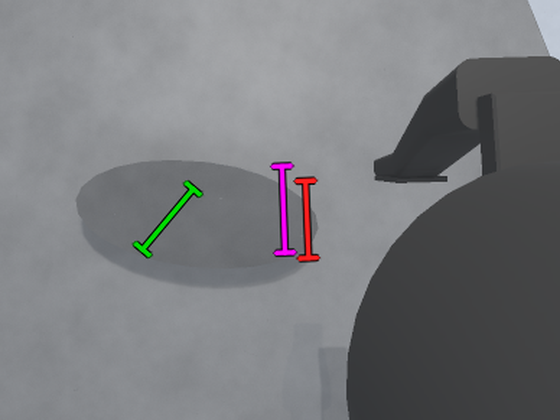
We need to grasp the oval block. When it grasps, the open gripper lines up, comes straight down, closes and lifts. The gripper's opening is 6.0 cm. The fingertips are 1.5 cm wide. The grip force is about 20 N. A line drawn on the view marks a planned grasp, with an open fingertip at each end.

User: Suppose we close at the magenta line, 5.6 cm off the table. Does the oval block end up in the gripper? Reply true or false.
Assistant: false
